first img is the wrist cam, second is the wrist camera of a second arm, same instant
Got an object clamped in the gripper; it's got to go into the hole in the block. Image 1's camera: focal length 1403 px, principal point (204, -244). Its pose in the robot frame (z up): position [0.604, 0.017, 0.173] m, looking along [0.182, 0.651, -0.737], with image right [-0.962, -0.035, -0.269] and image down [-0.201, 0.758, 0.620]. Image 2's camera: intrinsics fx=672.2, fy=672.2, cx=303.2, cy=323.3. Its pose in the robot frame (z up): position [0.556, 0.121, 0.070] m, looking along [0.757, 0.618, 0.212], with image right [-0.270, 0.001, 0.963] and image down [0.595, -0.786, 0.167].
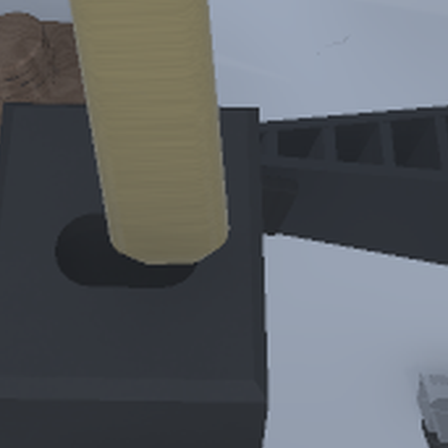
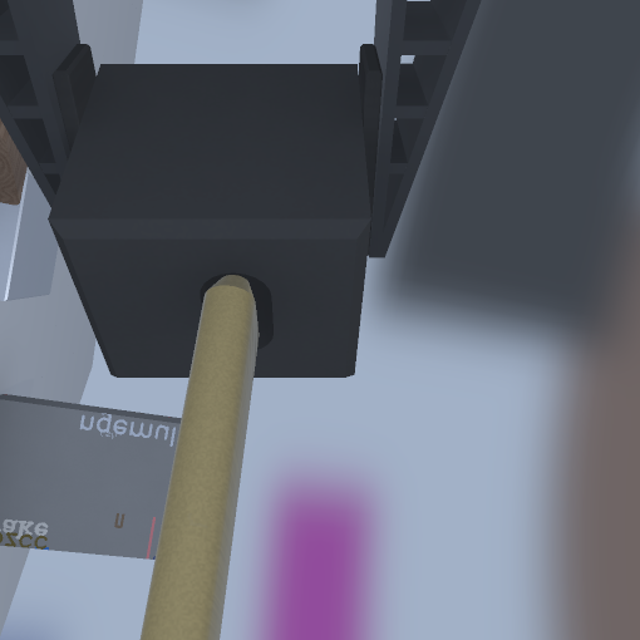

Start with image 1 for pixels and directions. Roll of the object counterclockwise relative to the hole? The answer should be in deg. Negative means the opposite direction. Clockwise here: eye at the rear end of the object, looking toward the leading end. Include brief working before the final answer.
Across its leading end, its midline runs from (136, 250) to (206, 248)
Matched to the hole, that would run from (136, 250) to (206, 248)
So it's rolled about 0°
=> 0
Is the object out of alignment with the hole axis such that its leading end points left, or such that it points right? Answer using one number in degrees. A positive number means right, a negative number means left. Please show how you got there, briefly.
Leading end at (171, 249)
30 mm back along its center line: (151, 96)
If it were straight, that would be at (176, 112)
The difference has a component of 25.4 px left
At about 8.61 px/mm, that's 25.4 / 8.61 = 3.0 mm
Its rear end leans asin(3.0 / 30) = 6° that way, so its leading end points right
=> 6
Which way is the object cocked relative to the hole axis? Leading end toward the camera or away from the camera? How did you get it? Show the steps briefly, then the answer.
Leading end at (171, 249)
30 mm back along its center line: (151, 96)
If it were straight, that would be at (176, 112)
The difference has a component of 16.4 px away from the camera
At about 7.23 px/mm, that's 16.4 / 7.23 = 2.3 mm
Its rear end leans asin(2.3 / 30) = 4° that way, so its leading end points toward the camera
=> Toward
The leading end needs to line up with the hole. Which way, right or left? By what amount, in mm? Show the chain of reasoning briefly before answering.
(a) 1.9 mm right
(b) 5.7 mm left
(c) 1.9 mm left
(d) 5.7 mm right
Leading end at (171, 249), hole at (127, 249)
Gap along the axis ≈ 0.7 mm
Pushed straight in, it lands at (171, 252)
Its miss has a component of 43.9 px right
Scale that way ≈ 7.71 px/mm
Offset = 43.9 / 7.71 = 5.7 mm
=> b
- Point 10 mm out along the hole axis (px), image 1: (127, 207)
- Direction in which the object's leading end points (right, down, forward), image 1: [0.06, 0.80, 0.59]
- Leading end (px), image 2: (236, 294)
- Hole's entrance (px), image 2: (238, 315)
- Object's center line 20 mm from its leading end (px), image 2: (216, 422)
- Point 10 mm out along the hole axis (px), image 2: (233, 370)
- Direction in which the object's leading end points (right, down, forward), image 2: [0.07, -0.84, 0.53]
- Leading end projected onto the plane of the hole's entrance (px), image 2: (236, 290)
